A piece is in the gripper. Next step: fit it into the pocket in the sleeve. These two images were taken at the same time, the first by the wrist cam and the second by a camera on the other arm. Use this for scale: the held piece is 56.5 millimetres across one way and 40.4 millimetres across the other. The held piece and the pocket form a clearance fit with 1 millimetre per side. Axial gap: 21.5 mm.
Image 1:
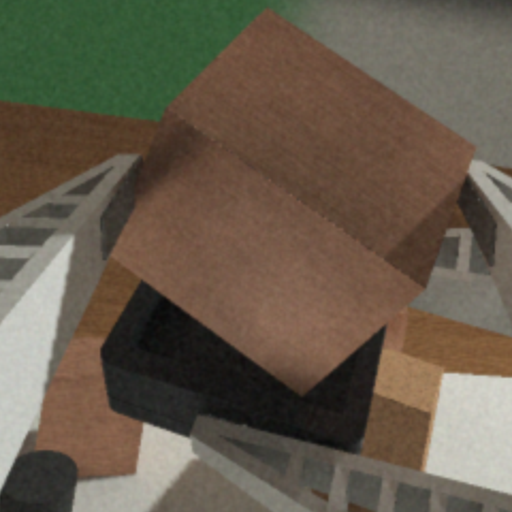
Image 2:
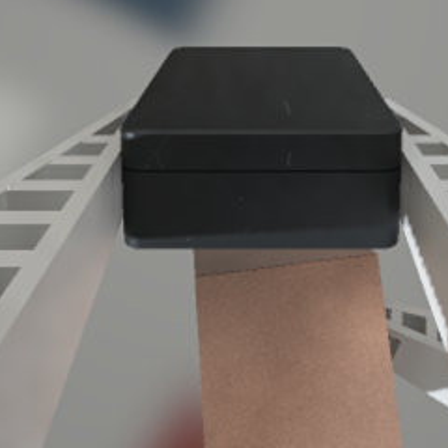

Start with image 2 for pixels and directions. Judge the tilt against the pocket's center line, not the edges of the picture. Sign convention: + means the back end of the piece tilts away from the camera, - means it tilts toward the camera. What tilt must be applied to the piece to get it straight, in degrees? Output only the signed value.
+21

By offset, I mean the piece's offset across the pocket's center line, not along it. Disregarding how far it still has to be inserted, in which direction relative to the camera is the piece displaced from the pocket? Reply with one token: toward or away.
away

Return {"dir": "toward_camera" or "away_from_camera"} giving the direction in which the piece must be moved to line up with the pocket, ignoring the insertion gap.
{"dir": "toward_camera"}

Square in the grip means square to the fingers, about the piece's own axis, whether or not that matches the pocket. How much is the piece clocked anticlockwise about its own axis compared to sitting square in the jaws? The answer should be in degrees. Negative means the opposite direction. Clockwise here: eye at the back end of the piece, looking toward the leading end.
-26

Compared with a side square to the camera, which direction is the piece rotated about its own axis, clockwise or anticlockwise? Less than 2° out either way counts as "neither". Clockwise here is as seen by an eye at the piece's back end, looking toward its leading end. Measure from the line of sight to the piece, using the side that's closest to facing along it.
clockwise

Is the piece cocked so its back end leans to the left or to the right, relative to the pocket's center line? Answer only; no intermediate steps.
right

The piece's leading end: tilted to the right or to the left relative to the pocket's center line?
left

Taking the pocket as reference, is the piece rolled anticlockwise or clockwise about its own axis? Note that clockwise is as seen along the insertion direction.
clockwise

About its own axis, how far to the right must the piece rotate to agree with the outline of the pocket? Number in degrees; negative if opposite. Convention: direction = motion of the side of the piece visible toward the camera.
-8

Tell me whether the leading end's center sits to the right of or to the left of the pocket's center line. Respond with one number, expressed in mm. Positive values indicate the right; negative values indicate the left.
2.3

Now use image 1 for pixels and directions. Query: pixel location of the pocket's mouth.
[258, 309]

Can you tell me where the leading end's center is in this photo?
[244, 260]

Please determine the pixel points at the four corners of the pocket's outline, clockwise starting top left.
[193, 226], [375, 277], [343, 415], [126, 344]

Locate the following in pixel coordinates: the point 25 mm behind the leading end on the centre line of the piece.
[278, 212]

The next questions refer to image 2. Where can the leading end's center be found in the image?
[270, 242]

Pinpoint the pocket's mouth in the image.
[261, 170]

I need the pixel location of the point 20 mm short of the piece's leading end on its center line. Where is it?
[277, 325]

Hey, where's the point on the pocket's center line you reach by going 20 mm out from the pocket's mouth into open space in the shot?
[261, 244]

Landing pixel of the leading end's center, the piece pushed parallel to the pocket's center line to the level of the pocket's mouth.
[270, 164]

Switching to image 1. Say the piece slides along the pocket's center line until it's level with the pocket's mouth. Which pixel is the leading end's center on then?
[243, 312]

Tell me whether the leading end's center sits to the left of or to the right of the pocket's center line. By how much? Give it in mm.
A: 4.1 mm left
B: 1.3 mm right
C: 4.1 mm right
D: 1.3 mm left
A
